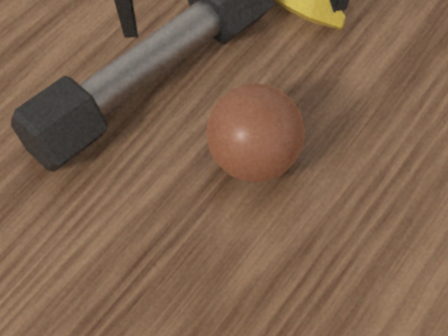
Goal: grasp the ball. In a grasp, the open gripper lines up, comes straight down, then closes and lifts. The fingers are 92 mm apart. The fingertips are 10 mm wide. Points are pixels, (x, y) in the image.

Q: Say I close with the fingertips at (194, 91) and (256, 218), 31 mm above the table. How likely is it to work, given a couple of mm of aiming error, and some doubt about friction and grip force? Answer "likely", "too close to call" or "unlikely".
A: unlikely
